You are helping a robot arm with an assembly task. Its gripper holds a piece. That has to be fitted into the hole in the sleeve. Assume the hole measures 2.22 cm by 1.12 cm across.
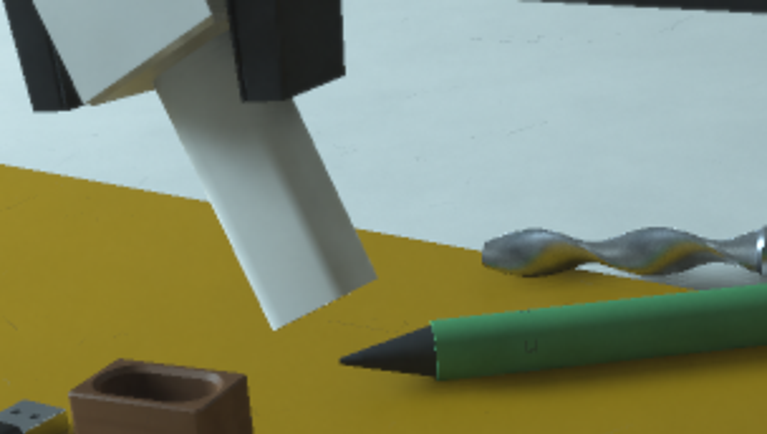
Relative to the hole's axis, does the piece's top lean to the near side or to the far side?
Far side

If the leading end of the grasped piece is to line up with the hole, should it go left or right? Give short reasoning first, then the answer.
Bottom at x=325, y=305, hole at x=156, y=383
Gap along the axis ≈ 9.5 mm
Pushed straight in, it lands at x=330, y=357
Its miss has a component of 175.2 px right
Scale that way ≈ 5.86 px/mm
Offset = 175.2 / 5.86 = 29.9 mm
Answer: Left

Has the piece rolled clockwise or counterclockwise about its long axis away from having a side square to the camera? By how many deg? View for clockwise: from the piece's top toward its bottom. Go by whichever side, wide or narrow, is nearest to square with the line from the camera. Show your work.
Across its bottom, its midline runs from x=279, y=327 to x=372, y=281
Square to the camera, that would run from x=268, y=333 to x=382, y=276
So it's rolled about 35° clockwise
Answer: 35° clockwise

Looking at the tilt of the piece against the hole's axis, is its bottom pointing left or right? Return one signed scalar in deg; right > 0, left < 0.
19

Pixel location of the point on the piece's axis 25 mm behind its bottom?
x=258, y=167

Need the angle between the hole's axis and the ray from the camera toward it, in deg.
68

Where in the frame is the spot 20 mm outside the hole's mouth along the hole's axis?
x=139, y=269

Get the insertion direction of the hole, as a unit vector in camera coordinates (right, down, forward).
[0.10, 0.86, 0.51]

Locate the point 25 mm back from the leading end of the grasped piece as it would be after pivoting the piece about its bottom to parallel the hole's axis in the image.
x=310, y=157

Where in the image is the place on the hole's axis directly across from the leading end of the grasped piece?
x=148, y=330
